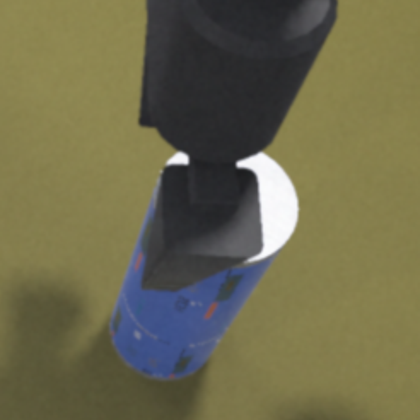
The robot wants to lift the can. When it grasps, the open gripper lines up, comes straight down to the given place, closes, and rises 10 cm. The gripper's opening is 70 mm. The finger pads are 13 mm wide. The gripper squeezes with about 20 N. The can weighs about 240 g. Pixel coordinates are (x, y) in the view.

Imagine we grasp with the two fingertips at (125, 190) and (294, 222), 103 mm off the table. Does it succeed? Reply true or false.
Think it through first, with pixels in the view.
Way in: clear.
The fingers overlap it by 31 mm from their tips.
Width at the pads: 50 mm
Once gripped, the pads press on it about 20° from head-on.
Weight: about 240 g
Center of mass: (188, 276), 15 mm horizontally from the middle of where it's gripped
The pads can hold that.
Answer: true
